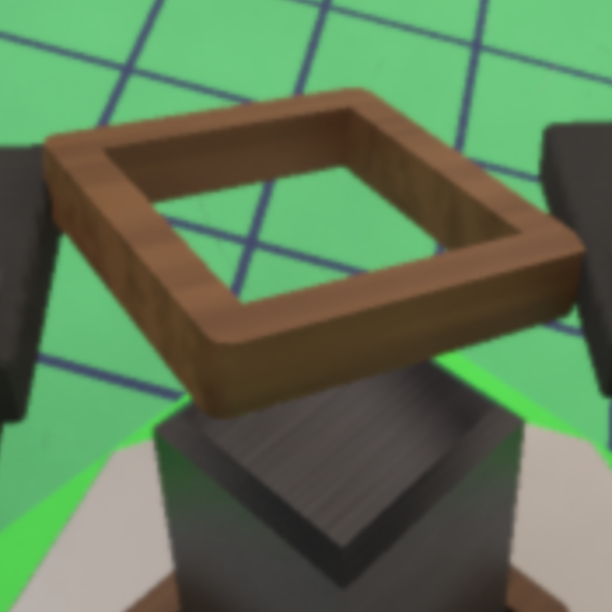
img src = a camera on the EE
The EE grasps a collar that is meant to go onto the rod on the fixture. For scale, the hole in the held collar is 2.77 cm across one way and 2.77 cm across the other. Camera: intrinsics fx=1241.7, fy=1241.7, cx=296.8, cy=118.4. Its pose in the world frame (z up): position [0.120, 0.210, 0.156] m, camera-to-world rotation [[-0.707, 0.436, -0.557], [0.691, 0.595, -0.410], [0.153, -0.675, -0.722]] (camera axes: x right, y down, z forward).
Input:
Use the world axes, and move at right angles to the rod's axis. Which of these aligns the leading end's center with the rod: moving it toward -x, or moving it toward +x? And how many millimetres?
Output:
+x, 2.2 mm
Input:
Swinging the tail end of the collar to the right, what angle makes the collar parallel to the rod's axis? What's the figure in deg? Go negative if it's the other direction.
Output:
-7
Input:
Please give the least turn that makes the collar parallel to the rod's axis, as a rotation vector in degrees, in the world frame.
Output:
[-3, 12, 3]
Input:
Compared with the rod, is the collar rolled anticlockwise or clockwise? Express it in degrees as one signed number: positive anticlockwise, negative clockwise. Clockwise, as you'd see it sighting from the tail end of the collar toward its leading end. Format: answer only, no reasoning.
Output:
-15
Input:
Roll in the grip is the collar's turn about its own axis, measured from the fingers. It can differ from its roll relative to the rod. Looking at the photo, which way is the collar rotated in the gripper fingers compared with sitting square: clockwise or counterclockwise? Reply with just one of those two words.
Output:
counterclockwise
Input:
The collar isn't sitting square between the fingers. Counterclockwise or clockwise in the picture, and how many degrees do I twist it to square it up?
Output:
Clockwise, 30°
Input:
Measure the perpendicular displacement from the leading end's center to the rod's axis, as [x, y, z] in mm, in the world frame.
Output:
[2.2, 6.6, 1.8]
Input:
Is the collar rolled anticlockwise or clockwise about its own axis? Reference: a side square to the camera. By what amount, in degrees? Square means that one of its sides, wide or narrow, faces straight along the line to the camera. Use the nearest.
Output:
anticlockwise, 34°
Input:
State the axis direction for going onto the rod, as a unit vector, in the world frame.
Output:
[0.00, 0.26, -0.96]
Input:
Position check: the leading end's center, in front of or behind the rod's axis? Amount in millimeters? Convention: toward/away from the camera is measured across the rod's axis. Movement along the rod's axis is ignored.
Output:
behind, 6.4 mm
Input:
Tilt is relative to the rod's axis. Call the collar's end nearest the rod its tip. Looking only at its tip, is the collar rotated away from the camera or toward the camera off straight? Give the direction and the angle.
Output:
Toward the camera, 11°
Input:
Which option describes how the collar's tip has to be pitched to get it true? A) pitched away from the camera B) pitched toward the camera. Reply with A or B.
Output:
A
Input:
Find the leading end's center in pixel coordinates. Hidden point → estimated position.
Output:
x=297, y=257
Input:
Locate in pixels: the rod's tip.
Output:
x=337, y=409
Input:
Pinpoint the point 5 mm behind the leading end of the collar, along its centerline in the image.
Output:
x=302, y=209
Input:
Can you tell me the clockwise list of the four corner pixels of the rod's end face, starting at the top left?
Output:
x=178, y=413, x=333, y=297, x=497, y=405, x=342, y=547
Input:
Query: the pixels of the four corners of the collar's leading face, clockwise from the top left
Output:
x=37, y=202, x=355, y=143, x=580, y=316, x=211, y=428
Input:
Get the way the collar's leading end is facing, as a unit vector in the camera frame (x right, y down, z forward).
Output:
[-0.09, 0.90, 0.42]
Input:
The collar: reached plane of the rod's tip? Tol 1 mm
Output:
no
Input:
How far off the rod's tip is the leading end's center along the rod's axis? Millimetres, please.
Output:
13.6 mm
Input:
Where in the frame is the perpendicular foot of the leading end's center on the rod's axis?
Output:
x=335, y=305
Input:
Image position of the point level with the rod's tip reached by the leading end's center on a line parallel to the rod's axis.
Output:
x=302, y=359
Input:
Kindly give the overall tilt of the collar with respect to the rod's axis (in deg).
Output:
13°
